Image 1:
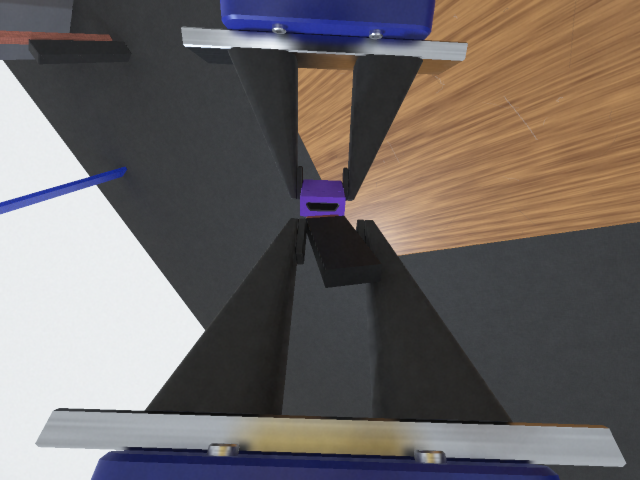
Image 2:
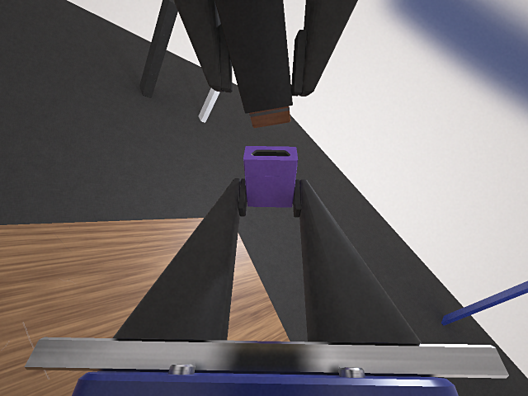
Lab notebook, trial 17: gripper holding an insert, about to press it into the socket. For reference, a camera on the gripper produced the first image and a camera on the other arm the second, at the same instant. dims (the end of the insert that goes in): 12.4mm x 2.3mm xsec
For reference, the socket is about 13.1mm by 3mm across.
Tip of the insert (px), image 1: (322, 217)
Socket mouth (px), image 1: (322, 207)
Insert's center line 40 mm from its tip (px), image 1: (351, 272)
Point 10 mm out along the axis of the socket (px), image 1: (322, 216)
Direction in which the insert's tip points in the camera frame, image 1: [-0.20, -0.42, 0.88]
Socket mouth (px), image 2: (270, 152)
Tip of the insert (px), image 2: (271, 123)
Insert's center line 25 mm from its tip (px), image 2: (255, 30)
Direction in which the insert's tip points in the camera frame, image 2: [0.17, 0.65, 0.74]
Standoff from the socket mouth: 11.2 mm
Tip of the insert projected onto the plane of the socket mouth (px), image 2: (271, 153)
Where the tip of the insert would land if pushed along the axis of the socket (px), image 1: (322, 206)

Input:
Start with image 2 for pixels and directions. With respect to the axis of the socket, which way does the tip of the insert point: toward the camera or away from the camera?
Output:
Away

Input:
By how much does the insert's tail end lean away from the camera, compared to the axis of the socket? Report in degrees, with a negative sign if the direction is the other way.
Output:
-4

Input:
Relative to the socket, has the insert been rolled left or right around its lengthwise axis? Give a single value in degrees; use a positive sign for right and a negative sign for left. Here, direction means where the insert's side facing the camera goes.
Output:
+2

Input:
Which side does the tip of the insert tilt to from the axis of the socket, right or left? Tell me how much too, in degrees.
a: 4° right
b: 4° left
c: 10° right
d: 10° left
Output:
c

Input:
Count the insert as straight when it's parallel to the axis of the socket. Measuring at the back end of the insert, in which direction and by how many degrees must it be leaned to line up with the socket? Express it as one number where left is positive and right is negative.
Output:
-10°

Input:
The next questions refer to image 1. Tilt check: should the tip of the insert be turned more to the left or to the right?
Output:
right

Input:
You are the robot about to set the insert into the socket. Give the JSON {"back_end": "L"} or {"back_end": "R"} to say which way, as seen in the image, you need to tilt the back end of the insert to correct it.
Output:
{"back_end": "L"}
